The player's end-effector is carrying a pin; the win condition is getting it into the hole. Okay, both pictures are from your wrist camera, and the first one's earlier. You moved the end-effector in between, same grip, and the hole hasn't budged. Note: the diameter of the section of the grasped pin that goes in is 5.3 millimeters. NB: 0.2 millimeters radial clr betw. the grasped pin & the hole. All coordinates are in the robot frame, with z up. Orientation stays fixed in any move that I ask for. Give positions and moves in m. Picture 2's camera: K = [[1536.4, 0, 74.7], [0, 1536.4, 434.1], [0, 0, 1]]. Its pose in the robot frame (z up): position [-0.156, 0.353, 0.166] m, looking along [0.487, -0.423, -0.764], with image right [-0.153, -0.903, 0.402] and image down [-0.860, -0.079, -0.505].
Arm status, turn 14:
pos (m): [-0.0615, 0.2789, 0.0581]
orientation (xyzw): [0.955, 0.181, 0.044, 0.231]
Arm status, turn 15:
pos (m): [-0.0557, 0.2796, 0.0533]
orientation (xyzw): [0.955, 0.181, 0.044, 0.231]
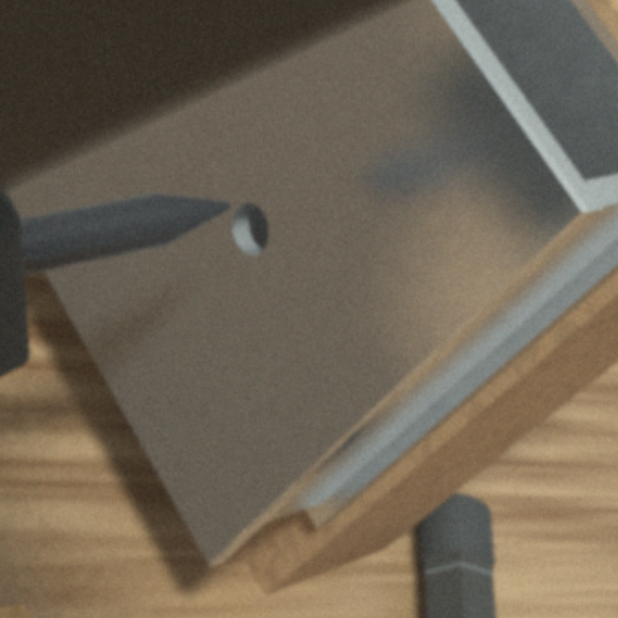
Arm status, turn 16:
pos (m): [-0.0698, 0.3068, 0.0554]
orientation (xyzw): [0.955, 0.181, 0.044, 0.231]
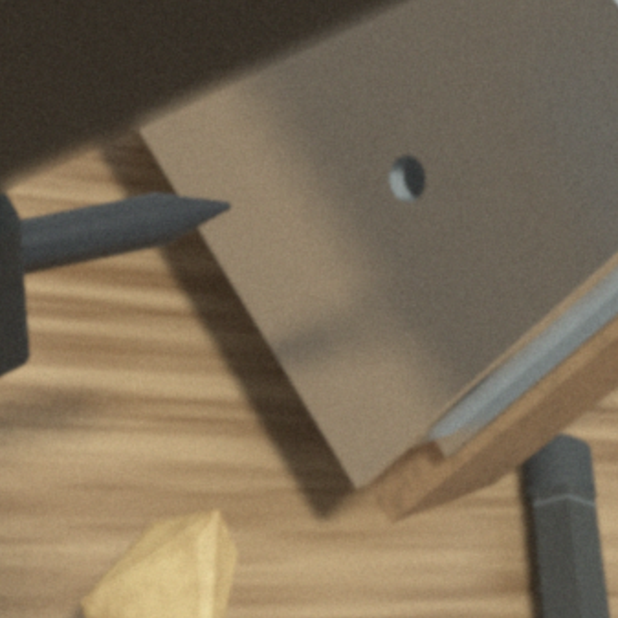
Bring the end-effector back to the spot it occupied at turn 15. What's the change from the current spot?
[0.0141, -0.0272, -0.0021]
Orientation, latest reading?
[0.955, 0.181, 0.044, 0.231]
